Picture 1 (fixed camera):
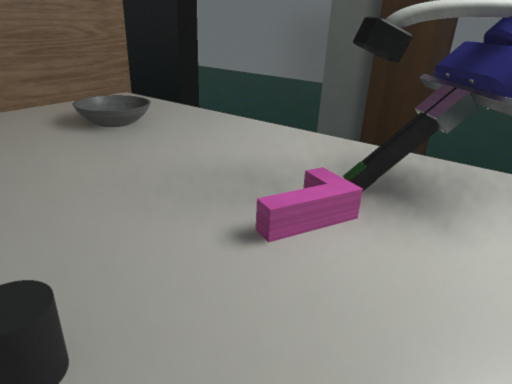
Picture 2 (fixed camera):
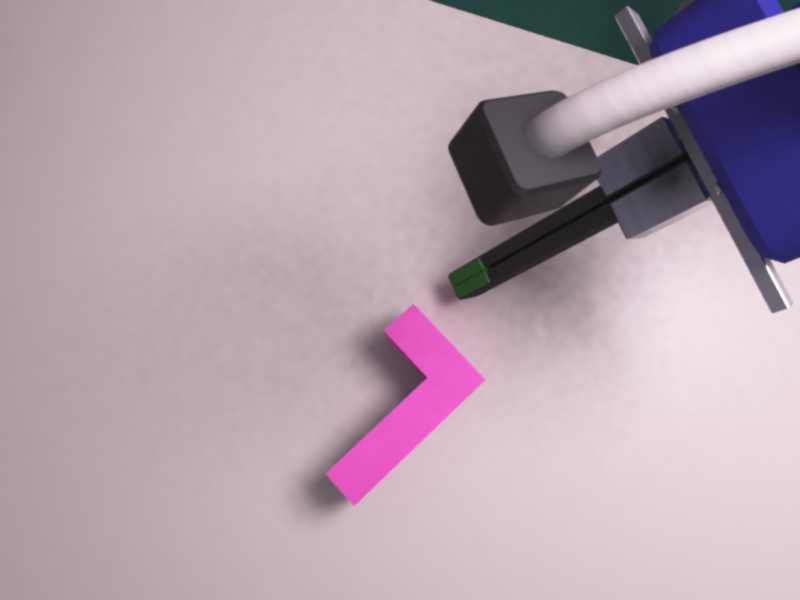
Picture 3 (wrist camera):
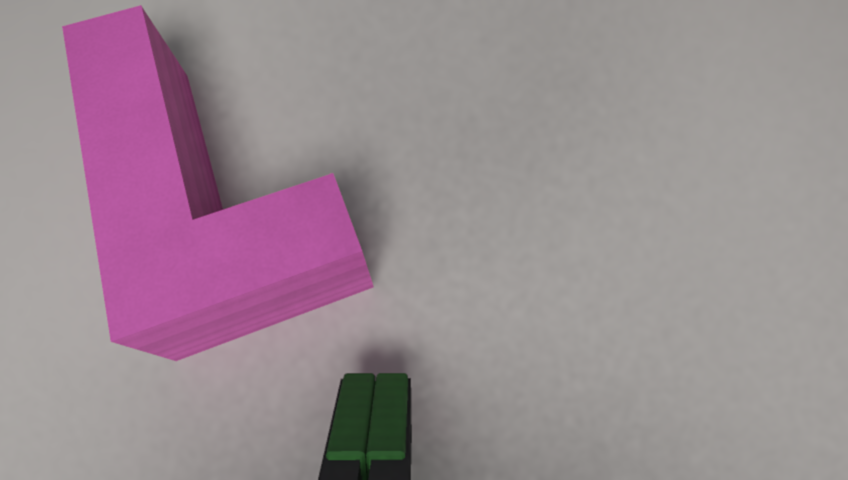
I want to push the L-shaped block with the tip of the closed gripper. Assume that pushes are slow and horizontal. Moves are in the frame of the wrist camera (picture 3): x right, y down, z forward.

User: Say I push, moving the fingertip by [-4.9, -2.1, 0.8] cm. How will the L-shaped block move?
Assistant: It slides, and turns clockwise by about 20° (seen from above).
